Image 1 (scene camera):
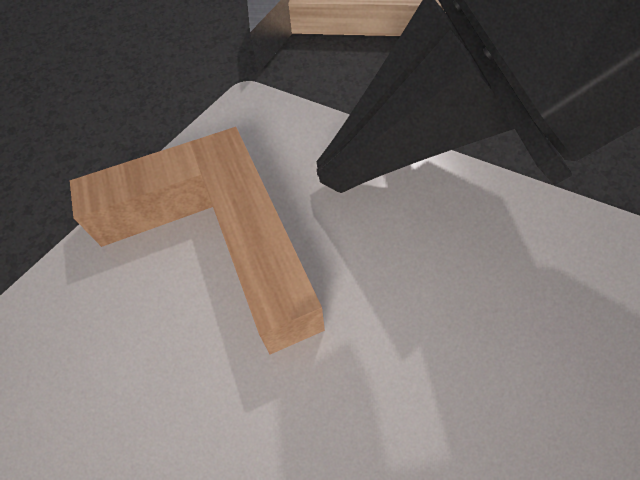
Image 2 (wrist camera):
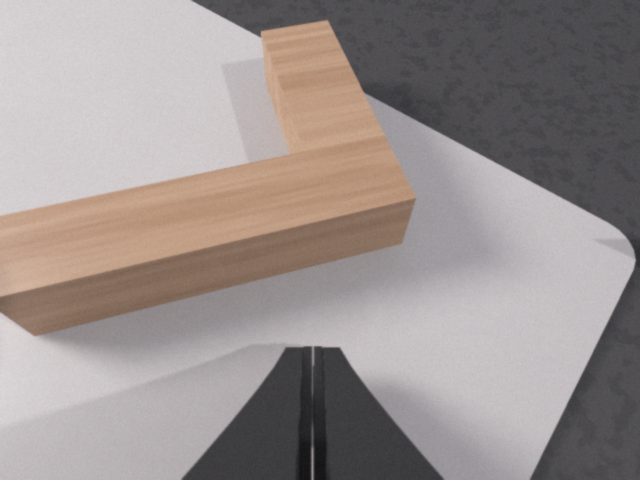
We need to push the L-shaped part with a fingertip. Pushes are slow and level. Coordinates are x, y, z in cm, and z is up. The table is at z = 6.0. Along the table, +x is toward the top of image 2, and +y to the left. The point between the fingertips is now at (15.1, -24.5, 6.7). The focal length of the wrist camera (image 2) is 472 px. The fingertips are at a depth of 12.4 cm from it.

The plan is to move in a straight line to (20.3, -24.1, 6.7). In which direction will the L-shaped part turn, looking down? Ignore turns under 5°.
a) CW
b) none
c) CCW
c

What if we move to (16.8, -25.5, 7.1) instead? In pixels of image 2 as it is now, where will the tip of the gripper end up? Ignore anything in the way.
(349, 308)

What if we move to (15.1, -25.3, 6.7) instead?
(342, 372)

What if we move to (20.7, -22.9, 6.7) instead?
(265, 201)

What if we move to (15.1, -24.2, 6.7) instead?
(301, 372)

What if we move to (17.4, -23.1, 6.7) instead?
(265, 292)
